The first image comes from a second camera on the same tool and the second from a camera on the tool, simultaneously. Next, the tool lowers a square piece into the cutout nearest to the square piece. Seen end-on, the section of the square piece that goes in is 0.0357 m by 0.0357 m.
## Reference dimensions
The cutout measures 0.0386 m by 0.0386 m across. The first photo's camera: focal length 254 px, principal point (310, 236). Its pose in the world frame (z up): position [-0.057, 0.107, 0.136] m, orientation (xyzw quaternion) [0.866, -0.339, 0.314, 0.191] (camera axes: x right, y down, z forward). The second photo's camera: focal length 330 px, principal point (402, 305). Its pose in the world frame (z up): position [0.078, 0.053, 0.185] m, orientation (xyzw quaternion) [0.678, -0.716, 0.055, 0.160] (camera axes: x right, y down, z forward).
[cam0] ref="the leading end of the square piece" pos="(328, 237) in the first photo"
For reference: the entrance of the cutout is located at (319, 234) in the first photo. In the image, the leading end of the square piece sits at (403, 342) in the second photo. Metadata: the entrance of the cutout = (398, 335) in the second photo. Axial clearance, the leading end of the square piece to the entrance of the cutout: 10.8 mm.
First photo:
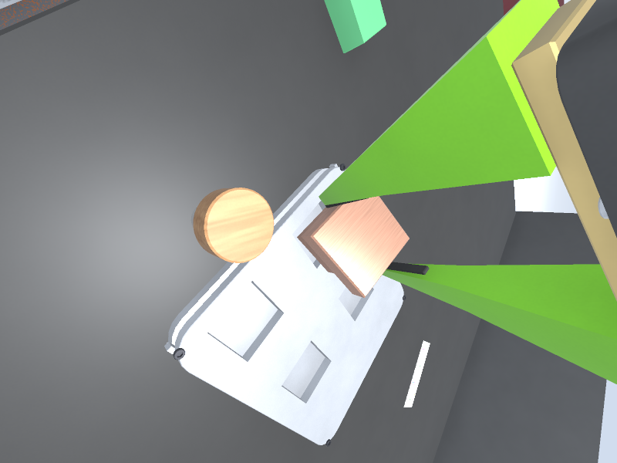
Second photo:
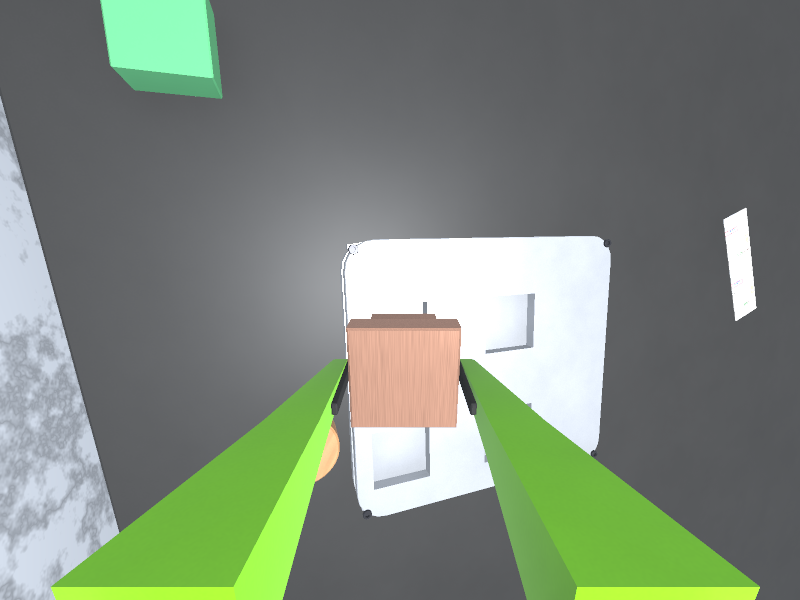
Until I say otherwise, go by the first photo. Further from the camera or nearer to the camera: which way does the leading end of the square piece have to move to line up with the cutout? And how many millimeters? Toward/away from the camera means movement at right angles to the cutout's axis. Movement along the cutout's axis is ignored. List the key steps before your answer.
The first photo: leading end at (328, 237), cutout at (319, 234)
The second photo: leading end at (403, 342), cutout at (398, 335)
Let g be the gap along the axis, d the offset away from the first photo's camera, and s the offset downward in the first photo
s ≈ 1.6 mm
In the first photo it looks 6.8 mm out along the axis: 0.71 g + 0.71 d = 6.8
In the second photo it looks 1.4 mm across the axis (down is positive): -0.98 d + 0.19 s = 1.4
Solving: g = 10.7 mm, d = -1.1 mm
Answer: 1.1 mm further
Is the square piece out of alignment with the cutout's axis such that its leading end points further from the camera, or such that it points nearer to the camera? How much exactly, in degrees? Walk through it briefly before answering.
If it were straight, the square piece would be seen about 47° from end-on
It's seen about 29° from end-on
Its back end leans 47 - 29 = 18° nearer to the camera, so its leading end points further from the camera
Answer: 18 degrees further
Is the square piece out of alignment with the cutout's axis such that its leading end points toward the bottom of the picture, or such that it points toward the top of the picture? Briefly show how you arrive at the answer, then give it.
Leading end at (328, 237)
30 mm back along its center line: (351, 237)
If it were straight, that would be at (361, 243)
The difference has a component of 4.2 px toward the top of the picture
At about 1.55 px/mm, that's 4.2 / 1.55 = 2.7 mm
Its back end leans asin(2.7 / 30) = 5° that way, so its leading end points toward the bottom of the picture
Answer: Down
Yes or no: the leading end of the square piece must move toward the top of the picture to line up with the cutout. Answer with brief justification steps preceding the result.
Leading end at (328, 237), cutout at (319, 234)
Gap along the axis ≈ 10.8 mm
Pushed straight in, it lands at (318, 236)
Its miss has a component of 2.1 px toward the bottom of the picture
Scale that way ≈ 1.29 px/mm
Offset = 2.1 / 1.29 = 1.6 mm
Answer: Yes
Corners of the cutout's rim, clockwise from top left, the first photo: (322, 198), (342, 234), (316, 268), (291, 234)
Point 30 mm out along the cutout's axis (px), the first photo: (349, 239)
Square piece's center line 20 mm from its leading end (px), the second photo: (403, 357)
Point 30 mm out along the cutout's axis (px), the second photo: (414, 347)
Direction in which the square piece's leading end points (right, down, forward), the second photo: [0.00, -0.27, 0.96]
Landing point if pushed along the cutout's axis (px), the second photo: (398, 338)
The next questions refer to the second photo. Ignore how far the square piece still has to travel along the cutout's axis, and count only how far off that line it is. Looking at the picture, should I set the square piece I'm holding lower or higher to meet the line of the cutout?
higher
